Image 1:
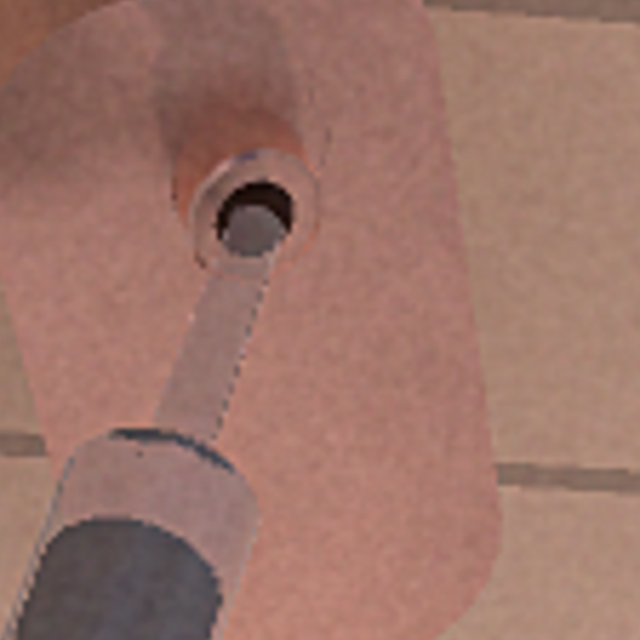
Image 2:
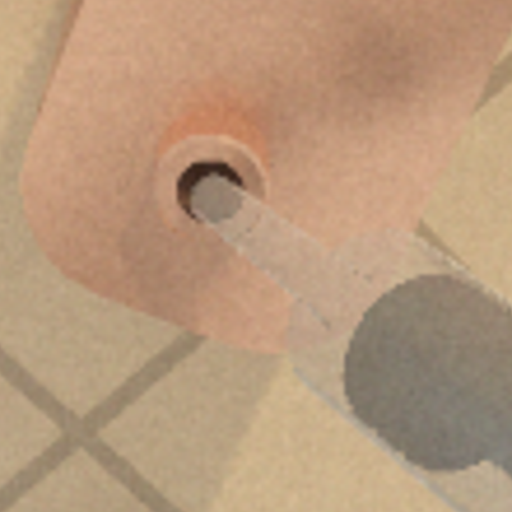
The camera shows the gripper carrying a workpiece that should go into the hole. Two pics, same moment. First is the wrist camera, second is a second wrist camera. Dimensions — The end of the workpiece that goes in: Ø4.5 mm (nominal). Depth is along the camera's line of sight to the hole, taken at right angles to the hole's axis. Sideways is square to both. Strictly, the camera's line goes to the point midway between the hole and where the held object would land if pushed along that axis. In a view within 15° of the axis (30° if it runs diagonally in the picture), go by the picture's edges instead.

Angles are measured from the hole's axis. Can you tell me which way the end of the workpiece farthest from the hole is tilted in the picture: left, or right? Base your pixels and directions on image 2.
Right
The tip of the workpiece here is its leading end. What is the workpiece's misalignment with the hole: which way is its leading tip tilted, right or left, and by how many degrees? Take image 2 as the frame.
Left, 29 degrees
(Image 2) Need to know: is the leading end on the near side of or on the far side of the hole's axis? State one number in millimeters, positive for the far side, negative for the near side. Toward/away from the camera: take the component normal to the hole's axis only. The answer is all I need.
0
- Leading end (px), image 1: [255, 227]
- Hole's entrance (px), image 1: [255, 219]
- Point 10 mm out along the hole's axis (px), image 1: [282, 293]
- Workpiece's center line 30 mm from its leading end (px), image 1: [134, 573]
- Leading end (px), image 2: [211, 197]
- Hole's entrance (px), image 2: [210, 191]
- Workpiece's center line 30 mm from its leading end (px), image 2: [412, 350]
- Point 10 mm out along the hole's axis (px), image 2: [205, 242]
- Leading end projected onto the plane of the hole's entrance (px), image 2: [211, 192]
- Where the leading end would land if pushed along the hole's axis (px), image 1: [253, 219]
